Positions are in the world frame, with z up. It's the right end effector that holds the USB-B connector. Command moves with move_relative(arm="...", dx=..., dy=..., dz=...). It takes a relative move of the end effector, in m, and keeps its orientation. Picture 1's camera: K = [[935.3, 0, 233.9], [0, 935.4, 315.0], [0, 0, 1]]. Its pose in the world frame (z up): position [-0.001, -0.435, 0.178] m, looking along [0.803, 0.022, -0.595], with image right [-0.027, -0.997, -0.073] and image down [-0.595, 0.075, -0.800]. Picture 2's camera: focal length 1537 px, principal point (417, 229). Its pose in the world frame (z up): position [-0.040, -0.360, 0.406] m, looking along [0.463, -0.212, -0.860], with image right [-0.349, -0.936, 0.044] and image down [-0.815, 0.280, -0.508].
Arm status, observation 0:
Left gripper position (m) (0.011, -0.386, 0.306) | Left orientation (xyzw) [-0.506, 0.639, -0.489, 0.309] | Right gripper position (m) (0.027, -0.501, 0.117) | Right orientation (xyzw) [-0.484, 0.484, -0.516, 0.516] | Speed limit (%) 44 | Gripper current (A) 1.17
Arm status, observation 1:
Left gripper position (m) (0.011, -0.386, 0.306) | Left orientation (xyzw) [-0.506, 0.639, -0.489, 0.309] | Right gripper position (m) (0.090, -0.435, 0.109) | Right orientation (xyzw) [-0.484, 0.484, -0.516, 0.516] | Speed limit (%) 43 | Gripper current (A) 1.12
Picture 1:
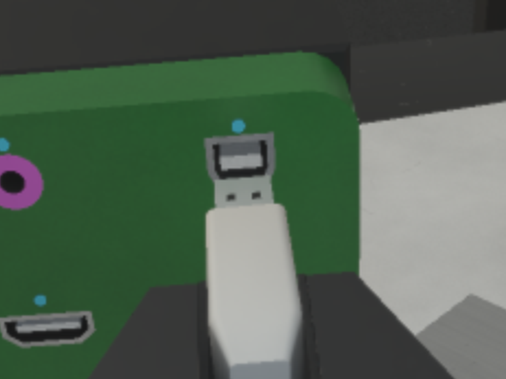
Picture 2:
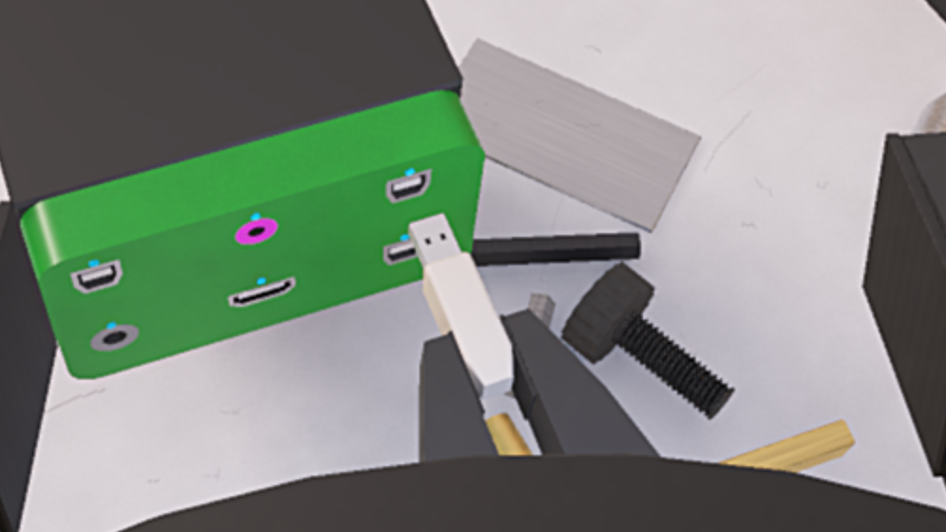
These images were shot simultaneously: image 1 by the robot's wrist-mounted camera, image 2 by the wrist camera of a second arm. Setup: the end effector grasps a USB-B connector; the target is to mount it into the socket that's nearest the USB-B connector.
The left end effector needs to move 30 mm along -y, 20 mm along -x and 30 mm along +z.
move_relative(arm="left", dx=-0.020, dy=-0.030, dz=0.030)

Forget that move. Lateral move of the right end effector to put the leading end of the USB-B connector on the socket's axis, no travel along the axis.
move_relative(arm="right", dx=0.000, dy=0.000, dz=0.000)

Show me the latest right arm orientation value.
[-0.484, 0.484, -0.516, 0.516]
